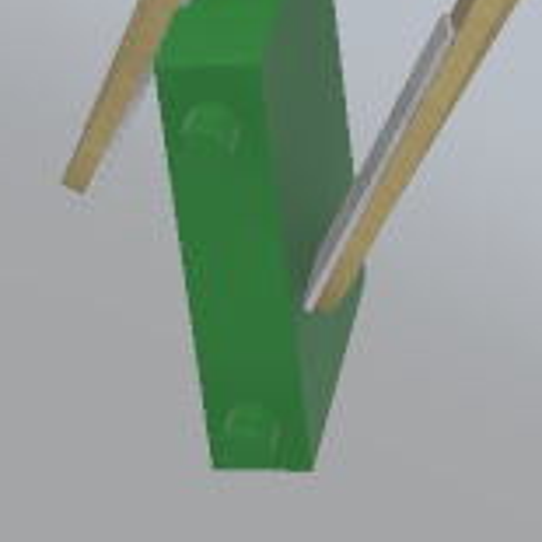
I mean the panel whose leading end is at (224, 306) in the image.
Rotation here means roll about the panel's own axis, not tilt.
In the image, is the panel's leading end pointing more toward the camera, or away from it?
toward

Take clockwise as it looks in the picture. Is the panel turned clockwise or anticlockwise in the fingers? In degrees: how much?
32 deg anticlockwise

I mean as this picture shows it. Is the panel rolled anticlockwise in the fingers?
yes
